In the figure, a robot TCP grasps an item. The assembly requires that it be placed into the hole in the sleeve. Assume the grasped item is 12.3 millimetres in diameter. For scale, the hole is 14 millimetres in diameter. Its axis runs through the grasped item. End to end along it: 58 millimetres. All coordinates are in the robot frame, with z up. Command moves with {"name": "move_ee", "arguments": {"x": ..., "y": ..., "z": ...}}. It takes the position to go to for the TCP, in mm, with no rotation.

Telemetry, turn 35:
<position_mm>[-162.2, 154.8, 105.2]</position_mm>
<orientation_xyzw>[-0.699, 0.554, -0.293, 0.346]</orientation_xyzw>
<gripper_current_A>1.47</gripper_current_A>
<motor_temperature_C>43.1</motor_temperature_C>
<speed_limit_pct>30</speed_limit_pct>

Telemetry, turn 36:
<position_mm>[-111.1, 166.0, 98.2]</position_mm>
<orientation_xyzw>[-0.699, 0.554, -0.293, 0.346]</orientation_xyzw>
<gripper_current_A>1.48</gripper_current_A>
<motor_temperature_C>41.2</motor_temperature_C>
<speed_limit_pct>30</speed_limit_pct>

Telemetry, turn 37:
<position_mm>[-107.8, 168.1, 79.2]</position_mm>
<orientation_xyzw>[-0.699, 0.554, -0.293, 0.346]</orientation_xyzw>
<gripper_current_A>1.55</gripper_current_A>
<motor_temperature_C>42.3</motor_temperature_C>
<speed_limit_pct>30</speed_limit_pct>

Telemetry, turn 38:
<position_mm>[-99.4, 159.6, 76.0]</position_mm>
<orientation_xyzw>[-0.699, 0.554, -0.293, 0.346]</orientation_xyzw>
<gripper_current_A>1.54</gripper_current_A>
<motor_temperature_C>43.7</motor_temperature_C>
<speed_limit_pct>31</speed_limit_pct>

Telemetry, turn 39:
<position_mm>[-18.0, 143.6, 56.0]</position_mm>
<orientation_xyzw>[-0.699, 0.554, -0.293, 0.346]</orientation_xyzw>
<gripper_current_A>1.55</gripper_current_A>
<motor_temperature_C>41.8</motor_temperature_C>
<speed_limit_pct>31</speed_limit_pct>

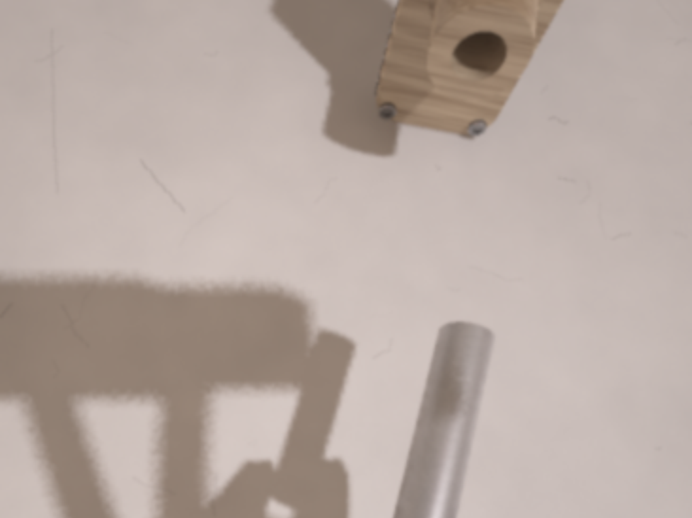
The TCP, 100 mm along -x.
{"name": "move_ee", "arguments": {"x": -118.0, "y": 143.6, "z": 56.0}}
